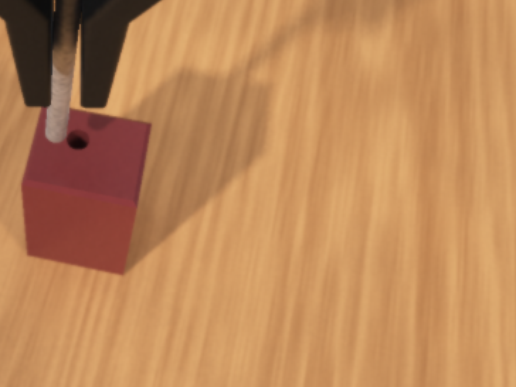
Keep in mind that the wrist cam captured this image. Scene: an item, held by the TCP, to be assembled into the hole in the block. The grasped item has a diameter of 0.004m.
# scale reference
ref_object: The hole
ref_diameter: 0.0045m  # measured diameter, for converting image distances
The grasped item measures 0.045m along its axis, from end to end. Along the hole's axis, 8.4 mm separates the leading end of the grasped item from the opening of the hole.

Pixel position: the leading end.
[55, 134]
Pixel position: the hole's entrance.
[78, 139]
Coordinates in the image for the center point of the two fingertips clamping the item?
[66, 44]
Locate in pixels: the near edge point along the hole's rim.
[77, 149]
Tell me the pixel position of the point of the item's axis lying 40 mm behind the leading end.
[68, 6]
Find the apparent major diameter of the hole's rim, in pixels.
23 px
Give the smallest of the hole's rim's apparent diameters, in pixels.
20 px
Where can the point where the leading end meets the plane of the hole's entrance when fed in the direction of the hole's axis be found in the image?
[56, 154]
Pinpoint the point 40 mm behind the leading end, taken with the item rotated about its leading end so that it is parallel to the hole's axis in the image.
[55, 5]
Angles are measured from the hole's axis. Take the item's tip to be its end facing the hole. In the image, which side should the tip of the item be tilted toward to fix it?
Right
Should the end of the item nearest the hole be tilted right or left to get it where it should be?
right
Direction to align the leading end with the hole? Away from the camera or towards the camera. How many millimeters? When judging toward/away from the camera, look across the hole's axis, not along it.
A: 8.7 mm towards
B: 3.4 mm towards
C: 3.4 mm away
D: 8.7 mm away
C
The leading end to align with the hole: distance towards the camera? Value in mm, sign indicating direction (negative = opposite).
-3.4
